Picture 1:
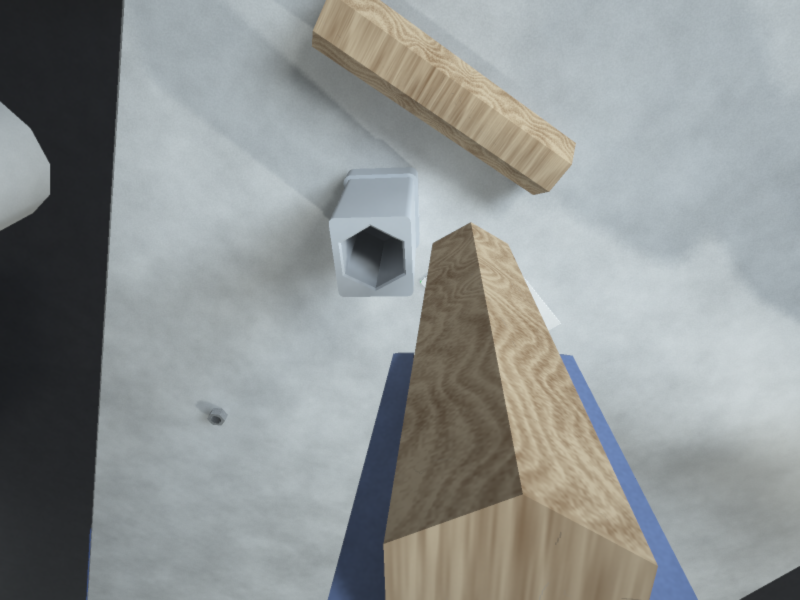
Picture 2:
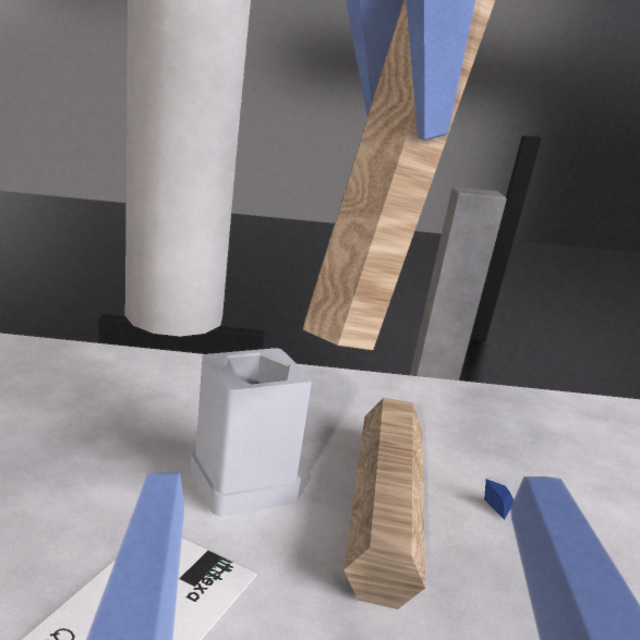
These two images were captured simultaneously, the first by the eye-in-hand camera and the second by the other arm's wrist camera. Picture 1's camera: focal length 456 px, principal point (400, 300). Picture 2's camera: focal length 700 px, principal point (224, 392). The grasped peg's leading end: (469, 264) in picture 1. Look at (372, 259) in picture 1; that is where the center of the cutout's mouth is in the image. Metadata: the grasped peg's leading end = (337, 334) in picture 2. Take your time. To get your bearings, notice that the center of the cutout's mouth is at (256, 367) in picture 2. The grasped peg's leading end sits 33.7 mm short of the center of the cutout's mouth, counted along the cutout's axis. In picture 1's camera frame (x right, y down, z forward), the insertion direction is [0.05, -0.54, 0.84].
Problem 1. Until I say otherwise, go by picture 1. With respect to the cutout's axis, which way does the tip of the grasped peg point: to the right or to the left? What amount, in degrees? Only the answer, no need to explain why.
3° right
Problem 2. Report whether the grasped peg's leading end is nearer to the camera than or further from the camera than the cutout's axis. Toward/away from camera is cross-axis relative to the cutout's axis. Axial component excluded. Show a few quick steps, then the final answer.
Picture 1: tip at (469, 264), cutout at (372, 259)
Picture 2: tip at (337, 334), cutout at (256, 367)
Let g be the gap along the axis, d the offset away from picture 1's camera, and s the offset to the right in picture 1
s ≈ 41.1 mm
In picture 1 it looks -6.3 mm out along the axis: 0.47 g + 0.86 d - 0.18 s = -6.3
In picture 2 it looks 16.7 mm out along the axis: 0.9 g - 0.16 d - 0.4 s = 16.7
Solving: g = 33.8 mm, d = -17.2 mm
Answer: Nearer
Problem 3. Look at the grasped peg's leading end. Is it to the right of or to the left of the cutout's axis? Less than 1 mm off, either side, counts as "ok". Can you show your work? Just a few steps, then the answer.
Tip at (469, 264), cutout at (372, 259)
Gap along the axis ≈ 33.7 mm
Pushed straight in, it lands at (463, 228)
Its miss has a component of 89.1 px to the right
Scale that way ≈ 2.17 px/mm
Offset = 89.1 / 2.17 = 41.1 mm
Answer: Right
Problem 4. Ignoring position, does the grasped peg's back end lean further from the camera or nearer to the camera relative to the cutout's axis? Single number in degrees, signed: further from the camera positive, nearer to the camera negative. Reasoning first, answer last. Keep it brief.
If it were straight, the grasped peg would be seen about 29° from end-on
It's seen about 17° from end-on
Its back end leans 29 - 17 = 12° nearer to the camera, so its tip points further from the camera
Answer: -12
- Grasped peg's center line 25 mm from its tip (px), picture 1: (471, 285)
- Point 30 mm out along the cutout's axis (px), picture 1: (365, 292)
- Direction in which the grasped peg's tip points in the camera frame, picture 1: [0.11, -0.36, 0.93]
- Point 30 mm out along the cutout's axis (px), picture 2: (262, 307)
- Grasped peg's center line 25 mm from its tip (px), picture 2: (357, 275)
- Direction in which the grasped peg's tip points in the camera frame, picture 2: [-0.25, 0.90, 0.35]
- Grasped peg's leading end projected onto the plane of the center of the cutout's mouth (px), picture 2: (325, 407)
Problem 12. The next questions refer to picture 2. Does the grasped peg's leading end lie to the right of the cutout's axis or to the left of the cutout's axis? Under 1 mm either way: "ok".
Right
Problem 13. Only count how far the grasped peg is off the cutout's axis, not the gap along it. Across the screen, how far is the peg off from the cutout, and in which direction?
33.1 mm to the right
